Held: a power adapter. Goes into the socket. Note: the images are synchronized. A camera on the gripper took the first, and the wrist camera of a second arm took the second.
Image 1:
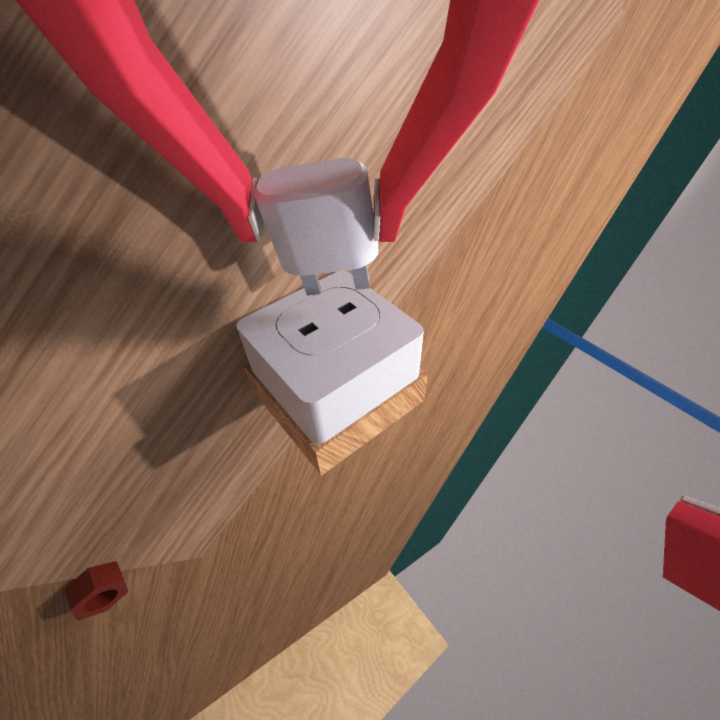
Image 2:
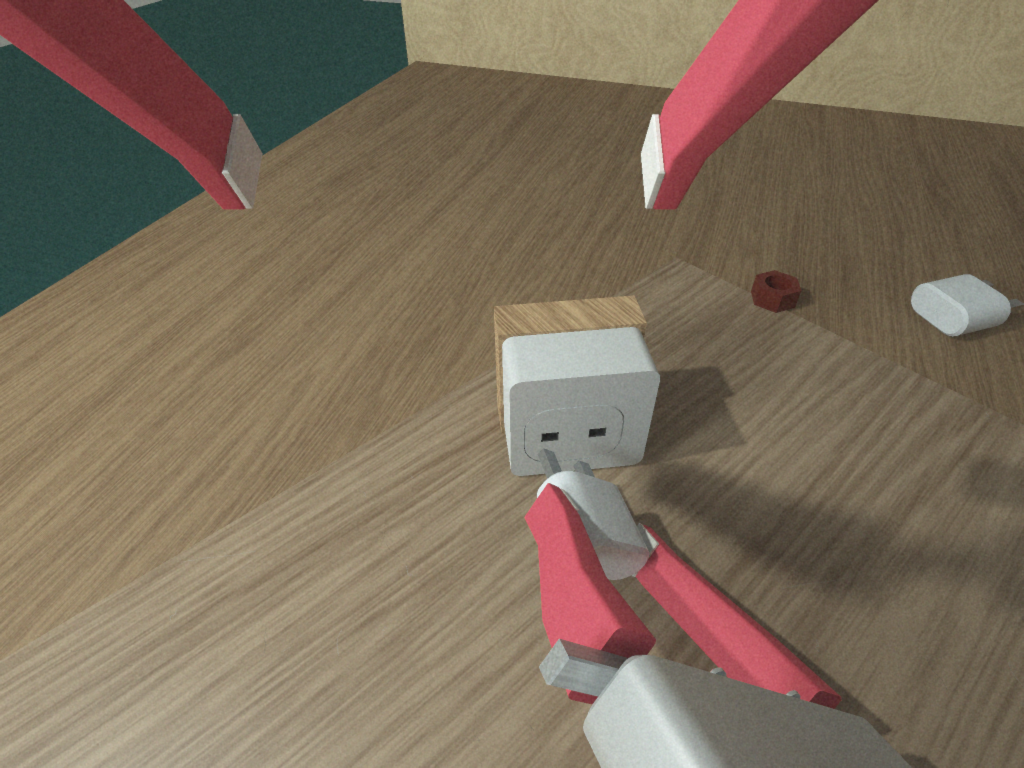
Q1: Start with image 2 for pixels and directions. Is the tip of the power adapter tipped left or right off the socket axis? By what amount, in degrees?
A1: left, 8°

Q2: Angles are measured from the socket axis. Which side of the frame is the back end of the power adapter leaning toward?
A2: Right
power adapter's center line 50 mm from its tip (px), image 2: [605, 556]

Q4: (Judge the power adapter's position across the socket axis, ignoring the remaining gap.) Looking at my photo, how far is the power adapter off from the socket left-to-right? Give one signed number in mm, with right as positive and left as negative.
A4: -6.9 mm
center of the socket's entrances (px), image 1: [328, 318]
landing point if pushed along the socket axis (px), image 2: [558, 436]
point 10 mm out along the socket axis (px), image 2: [578, 451]
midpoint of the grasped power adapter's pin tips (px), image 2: [563, 458]
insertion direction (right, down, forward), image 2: [-0.12, -0.68, 0.72]
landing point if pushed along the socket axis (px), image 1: [340, 311]
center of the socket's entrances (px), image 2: [573, 434]
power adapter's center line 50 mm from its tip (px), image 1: [310, 184]
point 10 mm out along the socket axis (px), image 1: [326, 301]
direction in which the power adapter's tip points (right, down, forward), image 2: [-0.26, -0.66, 0.70]
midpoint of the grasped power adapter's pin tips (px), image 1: [338, 289]
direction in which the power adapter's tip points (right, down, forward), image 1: [0.15, 0.59, 0.79]

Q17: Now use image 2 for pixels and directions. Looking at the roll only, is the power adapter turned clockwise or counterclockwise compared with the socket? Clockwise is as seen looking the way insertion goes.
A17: clockwise
